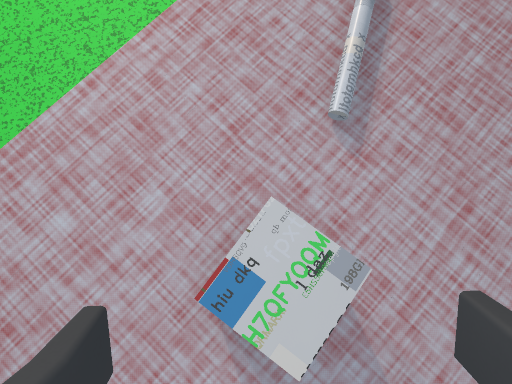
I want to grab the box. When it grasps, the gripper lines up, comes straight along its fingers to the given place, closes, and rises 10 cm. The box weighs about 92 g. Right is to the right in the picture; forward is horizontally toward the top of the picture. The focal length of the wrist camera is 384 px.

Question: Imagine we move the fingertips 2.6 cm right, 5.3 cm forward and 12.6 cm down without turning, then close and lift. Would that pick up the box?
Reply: No

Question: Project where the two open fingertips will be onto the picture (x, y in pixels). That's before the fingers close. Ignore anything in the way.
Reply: (230, 221) and (379, 216)

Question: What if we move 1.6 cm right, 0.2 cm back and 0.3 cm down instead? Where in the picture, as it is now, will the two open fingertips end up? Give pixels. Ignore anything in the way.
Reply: (173, 347) and (508, 332)

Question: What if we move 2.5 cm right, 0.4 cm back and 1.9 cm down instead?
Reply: (211, 346) and (504, 333)

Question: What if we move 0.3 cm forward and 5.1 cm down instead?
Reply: (155, 315) and (388, 305)

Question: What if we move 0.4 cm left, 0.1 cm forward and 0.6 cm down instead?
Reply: (101, 335) and (429, 321)
